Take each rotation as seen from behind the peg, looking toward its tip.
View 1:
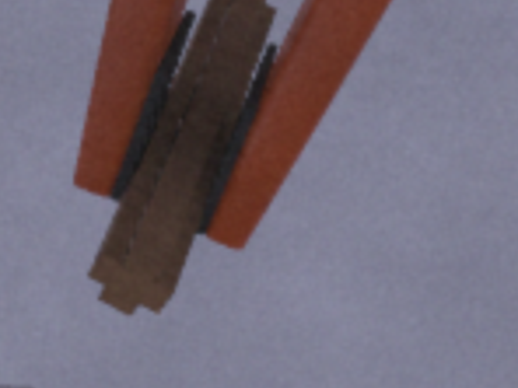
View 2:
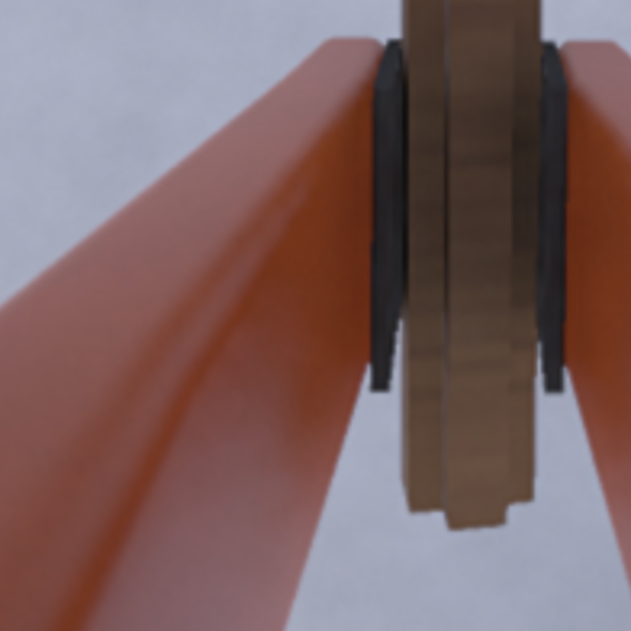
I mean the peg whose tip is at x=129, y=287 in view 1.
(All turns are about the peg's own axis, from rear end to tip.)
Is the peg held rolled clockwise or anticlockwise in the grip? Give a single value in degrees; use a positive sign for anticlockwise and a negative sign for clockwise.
10

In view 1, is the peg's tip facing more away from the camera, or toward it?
Toward

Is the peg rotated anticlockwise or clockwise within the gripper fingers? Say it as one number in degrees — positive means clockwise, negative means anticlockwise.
-10
